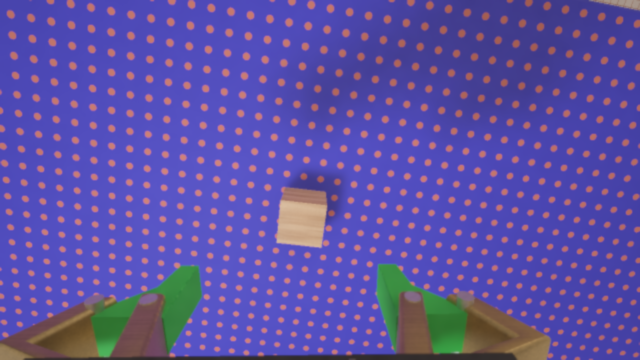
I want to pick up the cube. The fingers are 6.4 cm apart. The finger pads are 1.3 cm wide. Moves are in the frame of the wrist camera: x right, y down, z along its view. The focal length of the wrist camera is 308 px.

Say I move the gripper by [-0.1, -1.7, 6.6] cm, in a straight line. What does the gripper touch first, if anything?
Nothing

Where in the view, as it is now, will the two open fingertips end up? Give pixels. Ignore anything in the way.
[243, 213] and [354, 212]

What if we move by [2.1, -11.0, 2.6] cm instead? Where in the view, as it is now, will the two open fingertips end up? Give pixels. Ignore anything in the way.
[270, 16] and [413, 16]

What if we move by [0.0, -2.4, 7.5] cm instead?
[248, 201] and [354, 201]
